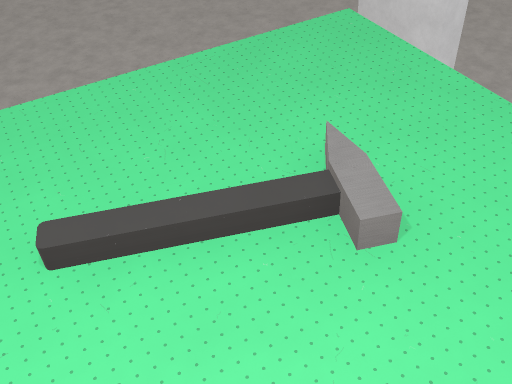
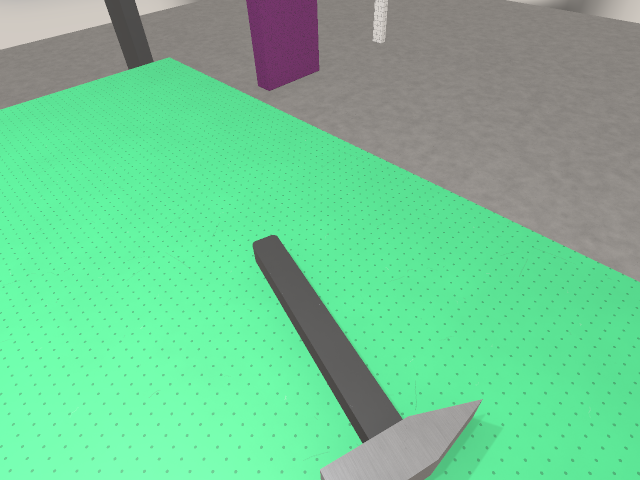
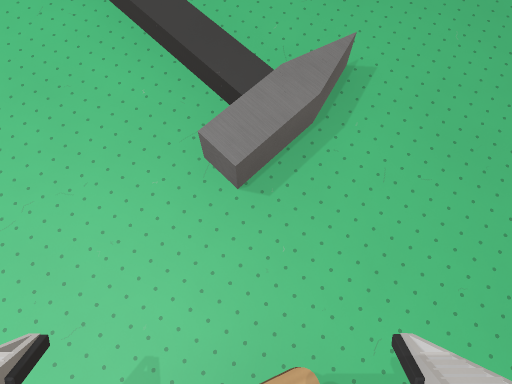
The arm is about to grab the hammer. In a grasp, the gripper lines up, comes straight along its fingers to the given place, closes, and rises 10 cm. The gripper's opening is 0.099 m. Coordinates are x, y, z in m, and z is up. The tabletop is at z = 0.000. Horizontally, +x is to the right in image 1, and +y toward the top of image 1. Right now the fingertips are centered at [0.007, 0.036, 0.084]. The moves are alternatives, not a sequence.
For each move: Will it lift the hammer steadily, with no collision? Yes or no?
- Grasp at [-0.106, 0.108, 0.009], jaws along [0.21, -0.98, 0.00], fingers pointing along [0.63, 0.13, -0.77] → Yes
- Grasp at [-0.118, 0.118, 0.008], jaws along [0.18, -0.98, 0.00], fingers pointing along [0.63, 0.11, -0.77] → Yes
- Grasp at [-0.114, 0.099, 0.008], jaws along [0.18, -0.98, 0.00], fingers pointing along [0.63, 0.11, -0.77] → No
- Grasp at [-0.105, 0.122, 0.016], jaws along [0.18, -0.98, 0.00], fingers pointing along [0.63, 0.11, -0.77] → Yes
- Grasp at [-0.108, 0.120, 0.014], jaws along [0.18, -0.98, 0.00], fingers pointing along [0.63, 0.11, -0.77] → Yes
